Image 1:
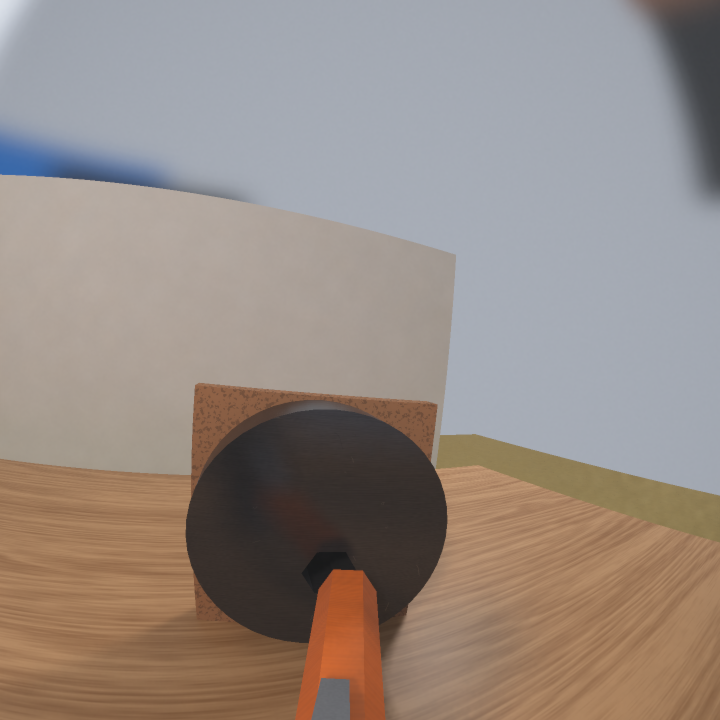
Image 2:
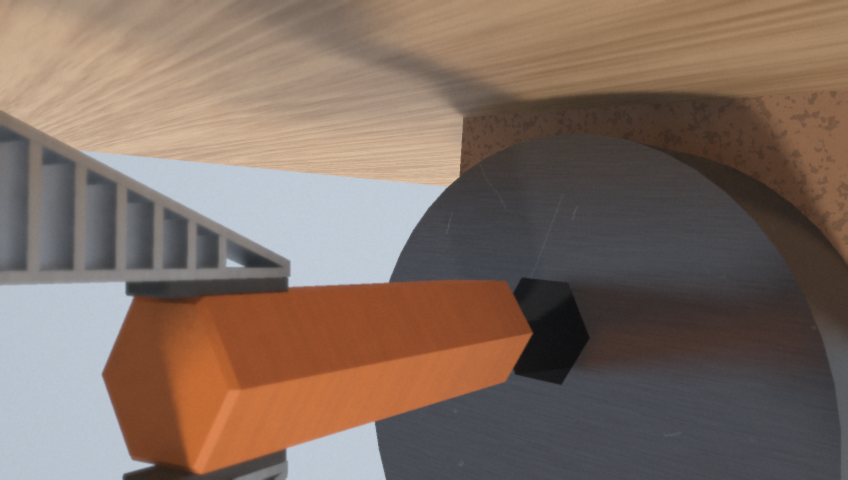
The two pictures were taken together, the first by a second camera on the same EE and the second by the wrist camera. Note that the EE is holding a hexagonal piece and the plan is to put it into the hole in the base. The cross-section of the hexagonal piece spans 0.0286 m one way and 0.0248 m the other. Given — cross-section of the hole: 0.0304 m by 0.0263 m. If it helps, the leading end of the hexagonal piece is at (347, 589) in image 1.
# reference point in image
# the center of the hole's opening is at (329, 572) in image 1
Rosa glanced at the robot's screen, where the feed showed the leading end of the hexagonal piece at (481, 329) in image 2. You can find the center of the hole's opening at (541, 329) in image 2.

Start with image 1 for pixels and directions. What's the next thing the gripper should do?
Swing the hexagonal piece's rear end 14° to the right and 6° away from the viewer, pivoting on its leading end. Twist it 4° clockwise, as seen from its rear end. Shift the hexagonal piece 5.2 mm to the left and 2.3 mm toward the viewer. Then guide it straight in.
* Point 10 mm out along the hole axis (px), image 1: (333, 582)
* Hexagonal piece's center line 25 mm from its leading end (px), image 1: (345, 618)
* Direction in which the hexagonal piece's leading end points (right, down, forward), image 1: [0.00, 0.00, 1.00]
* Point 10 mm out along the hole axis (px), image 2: (516, 331)
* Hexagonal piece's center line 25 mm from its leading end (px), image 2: (432, 337)
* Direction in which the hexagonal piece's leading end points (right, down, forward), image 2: [0.51, 0.02, 0.86]
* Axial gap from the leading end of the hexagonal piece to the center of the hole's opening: 17.0 mm
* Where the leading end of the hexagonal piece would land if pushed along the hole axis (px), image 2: (523, 326)
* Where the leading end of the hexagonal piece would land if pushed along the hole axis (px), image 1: (340, 572)
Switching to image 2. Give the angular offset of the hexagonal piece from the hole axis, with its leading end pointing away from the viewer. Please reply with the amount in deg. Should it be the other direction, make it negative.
15
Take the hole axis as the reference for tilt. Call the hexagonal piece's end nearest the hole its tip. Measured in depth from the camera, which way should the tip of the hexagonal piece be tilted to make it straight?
Toward the camera
